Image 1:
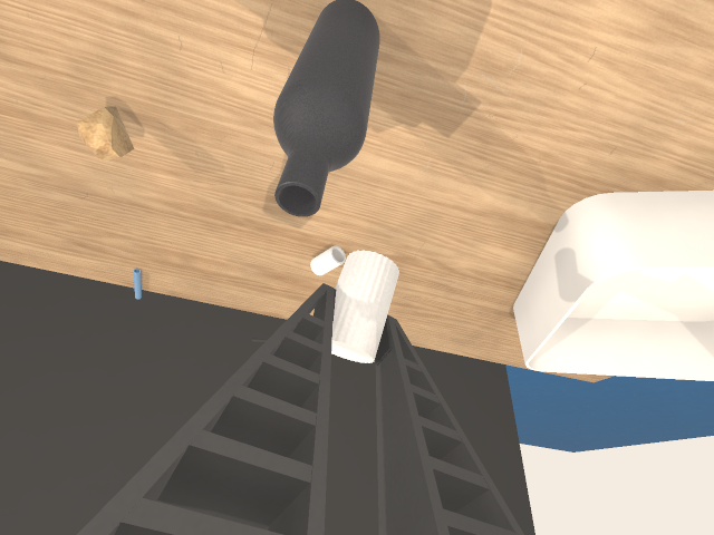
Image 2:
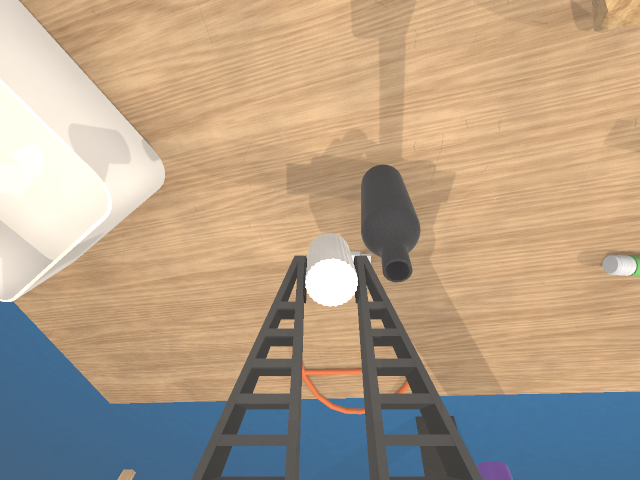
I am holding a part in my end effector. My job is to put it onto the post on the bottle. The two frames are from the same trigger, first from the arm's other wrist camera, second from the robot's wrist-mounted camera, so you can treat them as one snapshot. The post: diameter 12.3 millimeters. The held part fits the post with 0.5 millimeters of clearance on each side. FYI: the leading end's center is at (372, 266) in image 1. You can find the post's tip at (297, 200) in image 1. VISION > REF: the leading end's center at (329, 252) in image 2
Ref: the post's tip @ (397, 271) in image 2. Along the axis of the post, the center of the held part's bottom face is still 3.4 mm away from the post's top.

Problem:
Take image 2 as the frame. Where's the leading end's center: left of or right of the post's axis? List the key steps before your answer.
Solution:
Leading end at (329, 252), post at (397, 271)
Gap along the axis ≈ 3.4 mm
Pushed straight on, it lands at (329, 248)
Its miss has a component of 67.4 px left
Scale that way ≈ 2.4 px/mm
Offset = 67.4 / 2.4 = 28.1 mm
=> left
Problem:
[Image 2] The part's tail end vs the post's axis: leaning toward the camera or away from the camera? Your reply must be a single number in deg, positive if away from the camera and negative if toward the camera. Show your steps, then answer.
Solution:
Leading end at (329, 252)
20 mm back along its center line: (330, 273)
If it were straight, that would be at (323, 283)
The difference has a component of 9.1 px toward the camera
At about 2.34 px/mm, that's 9.1 / 2.34 = 3.9 mm
Its tail end leans asin(3.9 / 20) = 11° that way, so its leading end points away from the camera
=> -11
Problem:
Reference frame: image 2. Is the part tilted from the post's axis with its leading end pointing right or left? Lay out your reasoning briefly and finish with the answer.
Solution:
Leading end at (329, 252)
20 mm back along its center line: (330, 273)
If it were straight, that would be at (323, 283)
The difference has a component of 8.0 px right
At about 2.87 px/mm, that's 8.0 / 2.87 = 2.8 mm
Its tail end leans asin(2.8 / 20) = 8° that way, so its leading end points left
=> left
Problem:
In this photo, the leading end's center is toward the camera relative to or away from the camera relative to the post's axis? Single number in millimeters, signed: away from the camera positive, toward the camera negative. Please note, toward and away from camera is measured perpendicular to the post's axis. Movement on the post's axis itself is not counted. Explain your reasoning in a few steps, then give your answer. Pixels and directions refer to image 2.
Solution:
Image 2: leading end at (329, 252), post at (397, 271)
Image 1: leading end at (372, 266), post at (297, 200)
Let g be the gap along the axis, d the offset away from image 2's camera, and s the offset to the right in image 2
s ≈ -28.1 mm
In image 2 it looks -11.4 mm out along the axis: 0.59 g + 0.79 d + 0.15 s = -11.4
In image 1 it looks 11.5 mm out along the axis: 0.7 g - 0.71 d - 0.03 s = 11.5
Solving: g = 3.4 mm, d = -11.6 mm
=> -11.6
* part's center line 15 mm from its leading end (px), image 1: (358, 309)
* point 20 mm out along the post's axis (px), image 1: (279, 260)
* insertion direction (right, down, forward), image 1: [0.10, -0.80, 0.59]
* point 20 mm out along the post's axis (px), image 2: (403, 303)
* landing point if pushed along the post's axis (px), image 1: (373, 257)
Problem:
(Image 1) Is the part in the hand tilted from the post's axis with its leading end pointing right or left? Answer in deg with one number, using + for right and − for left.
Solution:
10
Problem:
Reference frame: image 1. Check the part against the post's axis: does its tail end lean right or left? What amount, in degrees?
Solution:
10° left
